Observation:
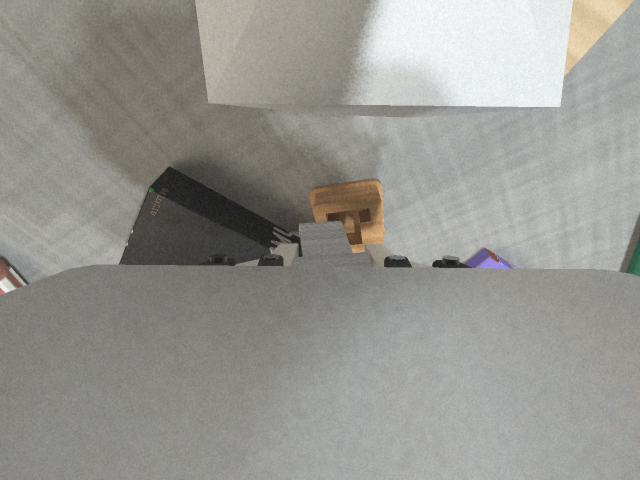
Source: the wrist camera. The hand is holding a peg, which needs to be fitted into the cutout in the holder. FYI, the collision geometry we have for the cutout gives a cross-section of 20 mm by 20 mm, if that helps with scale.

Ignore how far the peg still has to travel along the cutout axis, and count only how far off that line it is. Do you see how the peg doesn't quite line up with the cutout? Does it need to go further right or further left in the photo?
It needs to go further right.
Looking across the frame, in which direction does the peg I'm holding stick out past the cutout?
To the left.
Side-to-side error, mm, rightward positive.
-13.6 mm
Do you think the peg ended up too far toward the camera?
Yes
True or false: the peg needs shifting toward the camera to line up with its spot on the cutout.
False
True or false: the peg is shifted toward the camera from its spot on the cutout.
True
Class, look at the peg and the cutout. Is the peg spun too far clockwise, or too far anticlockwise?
clockwise
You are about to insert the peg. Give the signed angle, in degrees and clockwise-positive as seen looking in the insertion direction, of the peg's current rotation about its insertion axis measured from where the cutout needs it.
+10°
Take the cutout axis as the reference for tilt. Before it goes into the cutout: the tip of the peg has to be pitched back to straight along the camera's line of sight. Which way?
Toward the lens
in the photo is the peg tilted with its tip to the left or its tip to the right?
left
